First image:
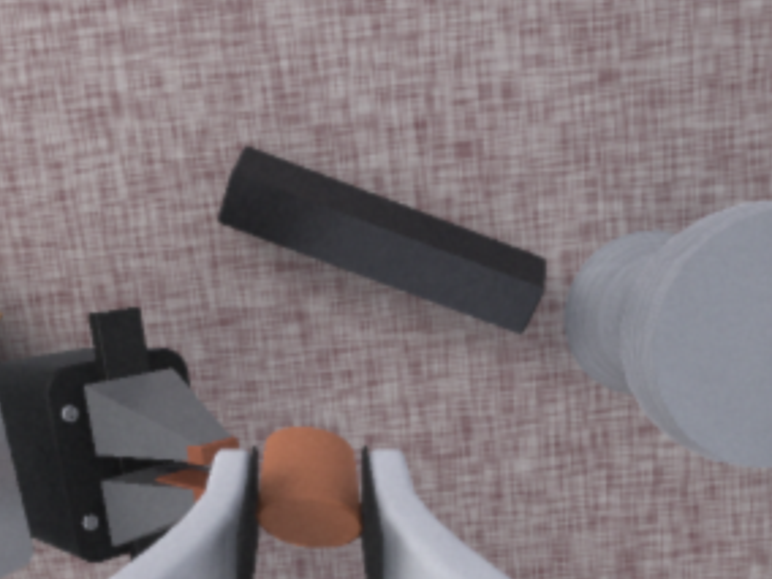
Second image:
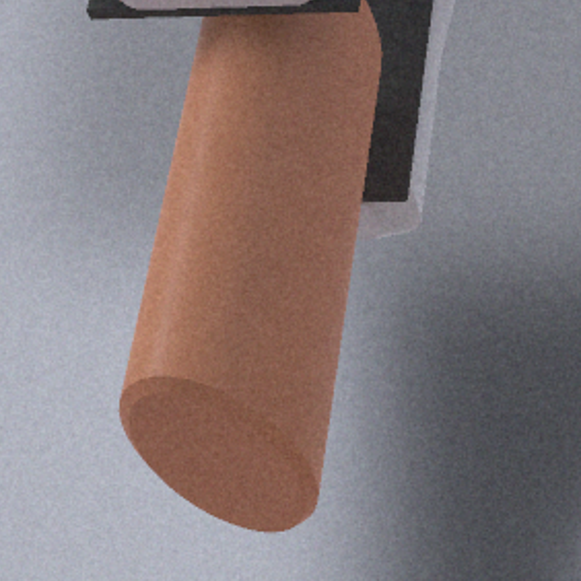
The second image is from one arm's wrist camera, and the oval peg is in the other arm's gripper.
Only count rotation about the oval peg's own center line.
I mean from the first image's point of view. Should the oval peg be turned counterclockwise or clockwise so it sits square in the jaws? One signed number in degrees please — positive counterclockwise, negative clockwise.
9

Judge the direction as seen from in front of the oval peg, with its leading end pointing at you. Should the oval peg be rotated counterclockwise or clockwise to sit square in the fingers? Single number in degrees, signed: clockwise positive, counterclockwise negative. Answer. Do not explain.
9

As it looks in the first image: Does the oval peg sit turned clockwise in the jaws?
Yes

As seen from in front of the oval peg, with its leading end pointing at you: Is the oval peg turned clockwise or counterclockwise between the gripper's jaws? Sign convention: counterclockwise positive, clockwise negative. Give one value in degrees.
9
